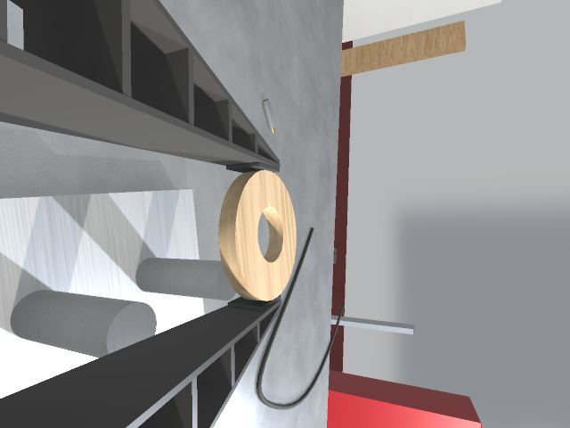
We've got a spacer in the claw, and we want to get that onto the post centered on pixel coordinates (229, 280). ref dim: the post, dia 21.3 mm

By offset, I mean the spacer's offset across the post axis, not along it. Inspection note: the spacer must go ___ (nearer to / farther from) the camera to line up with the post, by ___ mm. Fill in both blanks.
Farther from, 24.5 mm
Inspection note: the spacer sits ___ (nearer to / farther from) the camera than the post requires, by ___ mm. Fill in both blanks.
Nearer to, 24.5 mm
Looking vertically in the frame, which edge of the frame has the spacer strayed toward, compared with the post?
The top edge
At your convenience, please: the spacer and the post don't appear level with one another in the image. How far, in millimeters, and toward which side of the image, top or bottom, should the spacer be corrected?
Toward the bottom, 23.0 mm
